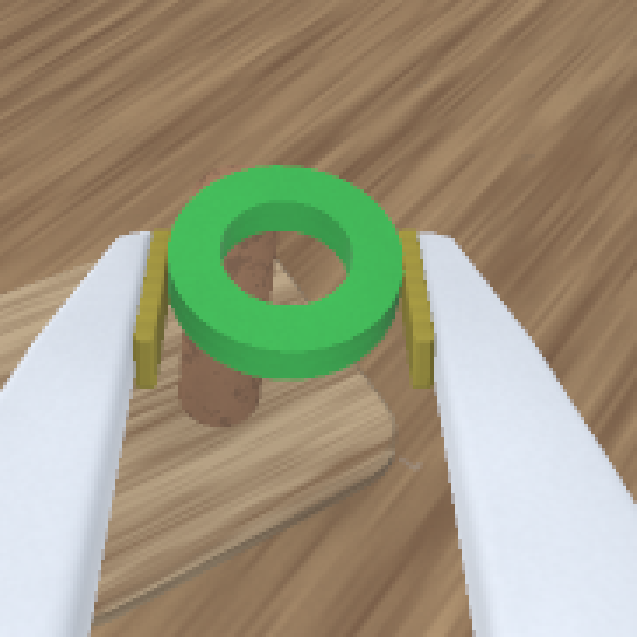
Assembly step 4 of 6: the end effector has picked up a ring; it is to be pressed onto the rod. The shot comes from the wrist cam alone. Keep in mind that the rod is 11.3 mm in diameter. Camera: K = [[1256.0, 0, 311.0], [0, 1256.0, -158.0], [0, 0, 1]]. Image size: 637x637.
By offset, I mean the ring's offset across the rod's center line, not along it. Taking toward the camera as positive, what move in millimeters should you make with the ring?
-15.0 mm

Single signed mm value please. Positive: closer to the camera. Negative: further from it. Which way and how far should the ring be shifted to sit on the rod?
-15.0

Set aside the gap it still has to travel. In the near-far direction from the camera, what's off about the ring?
It's too near the camera.

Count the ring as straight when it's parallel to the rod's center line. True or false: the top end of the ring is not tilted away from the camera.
True

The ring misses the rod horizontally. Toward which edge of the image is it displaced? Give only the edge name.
right

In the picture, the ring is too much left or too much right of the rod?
Too much right
